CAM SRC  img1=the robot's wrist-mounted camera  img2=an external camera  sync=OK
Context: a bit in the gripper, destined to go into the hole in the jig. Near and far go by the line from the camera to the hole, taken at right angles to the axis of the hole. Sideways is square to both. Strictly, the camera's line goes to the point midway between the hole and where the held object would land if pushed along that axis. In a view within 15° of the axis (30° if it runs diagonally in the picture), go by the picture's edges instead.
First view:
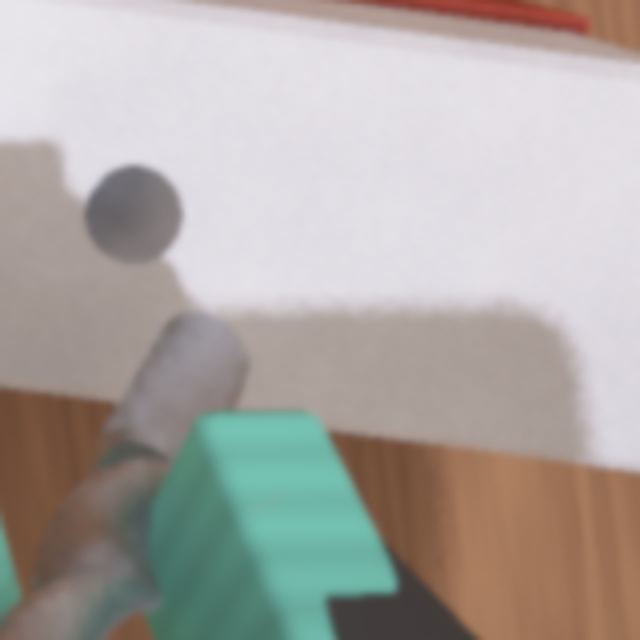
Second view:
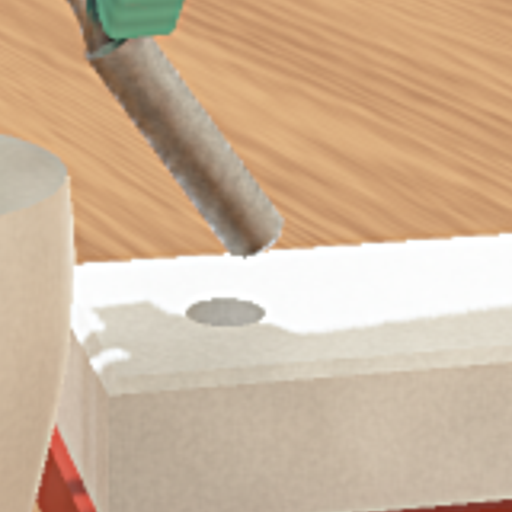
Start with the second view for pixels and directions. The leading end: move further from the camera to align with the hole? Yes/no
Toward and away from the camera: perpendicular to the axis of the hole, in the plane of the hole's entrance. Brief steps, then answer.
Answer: The second view: leading end at (259, 241), hole at (225, 312)
The first view: leading end at (204, 352), hole at (134, 214)
Let g be the gap along the axis, d the offset away from the second view's camera, and s the offset to the right in the second view
s ≈ 3.5 mm
In the second view it looks 7.3 mm out along the axis: 0.93 g + 0.36 d = 7.3
In the first view it looks 5.3 mm across the axis (down is positive): -0.97 d - 0.26 s = 5.3
Solving: g = 10.3 mm, d = -6.4 mm
Answer: yes
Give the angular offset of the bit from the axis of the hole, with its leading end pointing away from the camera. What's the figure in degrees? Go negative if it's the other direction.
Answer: 10
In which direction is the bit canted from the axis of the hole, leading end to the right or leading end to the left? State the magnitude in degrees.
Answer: right, 33 degrees
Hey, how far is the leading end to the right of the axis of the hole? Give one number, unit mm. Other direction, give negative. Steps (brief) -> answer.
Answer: Leading end at (259, 241), hole at (225, 312)
Gap along the axis ≈ 10.3 mm
Pushed straight in, it lands at (258, 334)
Its miss has a component of 33.1 px to the right
Scale that way ≈ 9.51 px/mm
Offset = 33.1 / 9.51 = 3.5 mm
Answer: 3.5
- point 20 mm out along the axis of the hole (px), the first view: (260, 310)
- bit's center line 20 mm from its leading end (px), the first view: (162, 441)
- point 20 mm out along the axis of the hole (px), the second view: (227, 131)
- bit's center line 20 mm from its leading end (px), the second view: (151, 92)
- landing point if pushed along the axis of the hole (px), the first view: (143, 299)
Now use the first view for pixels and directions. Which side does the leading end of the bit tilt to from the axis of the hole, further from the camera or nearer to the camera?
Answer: further
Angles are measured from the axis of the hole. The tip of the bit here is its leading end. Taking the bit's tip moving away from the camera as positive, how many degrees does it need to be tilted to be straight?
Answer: -30°
